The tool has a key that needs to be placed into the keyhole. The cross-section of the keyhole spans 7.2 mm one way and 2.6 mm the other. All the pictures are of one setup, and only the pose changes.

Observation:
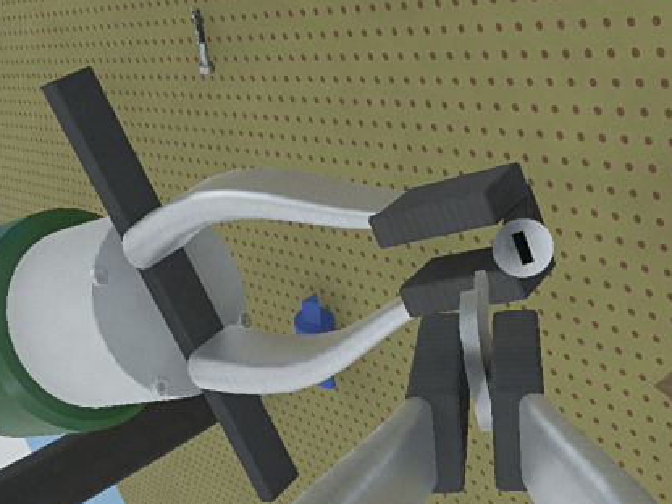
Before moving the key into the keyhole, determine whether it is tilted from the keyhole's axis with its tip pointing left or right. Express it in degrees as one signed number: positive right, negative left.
0

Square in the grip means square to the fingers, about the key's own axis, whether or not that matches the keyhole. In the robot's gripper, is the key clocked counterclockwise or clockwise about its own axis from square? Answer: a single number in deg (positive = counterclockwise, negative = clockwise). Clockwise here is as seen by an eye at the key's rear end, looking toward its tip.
+8

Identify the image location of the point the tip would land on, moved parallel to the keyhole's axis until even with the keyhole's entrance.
(483, 271)

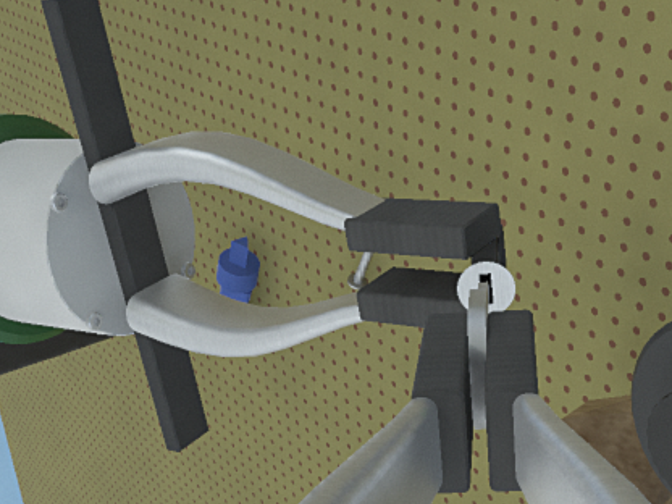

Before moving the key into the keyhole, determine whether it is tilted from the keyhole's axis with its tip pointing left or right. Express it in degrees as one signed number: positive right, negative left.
0

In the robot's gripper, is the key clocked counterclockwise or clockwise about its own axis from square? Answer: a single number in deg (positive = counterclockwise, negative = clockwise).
0

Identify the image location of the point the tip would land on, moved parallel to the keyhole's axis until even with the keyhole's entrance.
(484, 273)

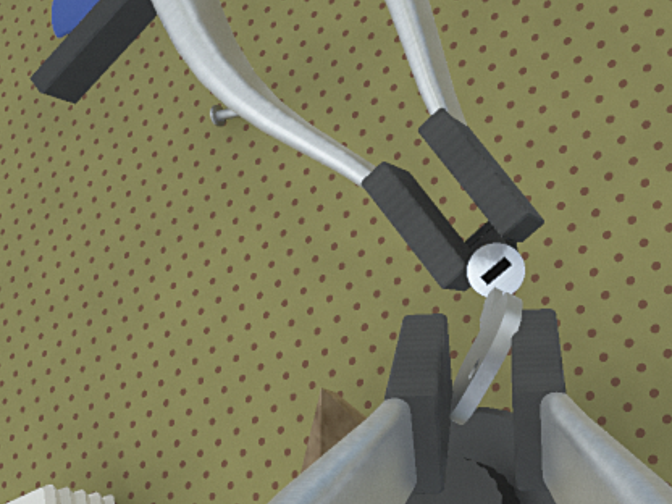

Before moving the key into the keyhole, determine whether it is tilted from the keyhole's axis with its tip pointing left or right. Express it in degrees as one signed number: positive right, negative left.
+4

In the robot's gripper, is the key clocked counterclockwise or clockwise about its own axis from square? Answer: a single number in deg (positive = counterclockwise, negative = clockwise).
-31

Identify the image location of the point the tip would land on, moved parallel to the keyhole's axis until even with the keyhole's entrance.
(489, 276)
